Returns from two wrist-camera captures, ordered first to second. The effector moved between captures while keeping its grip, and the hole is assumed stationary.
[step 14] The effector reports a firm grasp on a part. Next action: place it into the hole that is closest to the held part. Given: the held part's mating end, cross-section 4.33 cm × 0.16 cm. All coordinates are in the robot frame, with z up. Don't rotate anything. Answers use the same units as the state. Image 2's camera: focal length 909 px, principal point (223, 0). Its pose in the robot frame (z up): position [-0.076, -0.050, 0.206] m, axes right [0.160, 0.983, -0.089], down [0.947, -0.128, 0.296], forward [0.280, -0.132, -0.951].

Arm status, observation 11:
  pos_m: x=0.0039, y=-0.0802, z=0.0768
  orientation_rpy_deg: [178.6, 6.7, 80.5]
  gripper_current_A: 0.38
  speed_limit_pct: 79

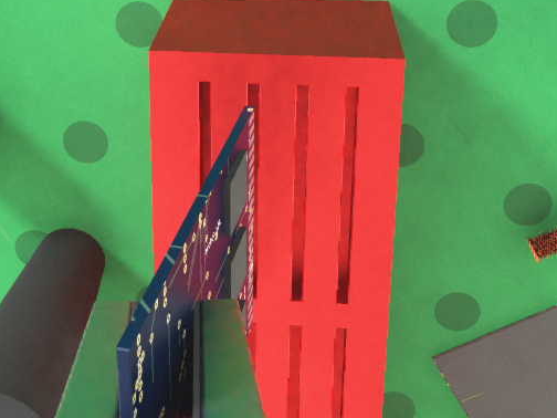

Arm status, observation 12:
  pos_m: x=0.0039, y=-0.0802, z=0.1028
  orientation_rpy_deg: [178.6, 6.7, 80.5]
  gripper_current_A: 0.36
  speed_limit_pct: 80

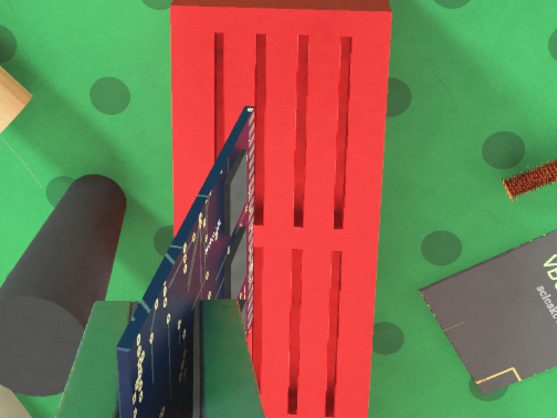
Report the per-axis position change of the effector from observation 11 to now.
x=0.0000, y=0.0000, z=0.0260
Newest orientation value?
[178.6, 6.7, 80.5]
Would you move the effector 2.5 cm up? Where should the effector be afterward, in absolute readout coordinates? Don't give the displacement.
x=0.0039, y=-0.0802, z=0.1278
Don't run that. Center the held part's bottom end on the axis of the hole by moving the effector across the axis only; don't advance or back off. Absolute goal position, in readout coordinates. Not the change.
x=0.0039, y=-0.0802, z=0.1028
